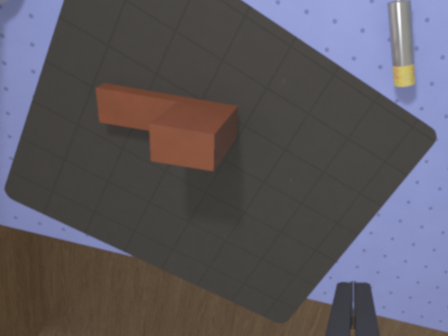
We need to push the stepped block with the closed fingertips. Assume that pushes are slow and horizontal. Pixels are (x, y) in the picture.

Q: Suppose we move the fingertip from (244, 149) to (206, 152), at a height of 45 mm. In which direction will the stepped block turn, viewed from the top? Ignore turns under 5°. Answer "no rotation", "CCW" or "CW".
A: CW
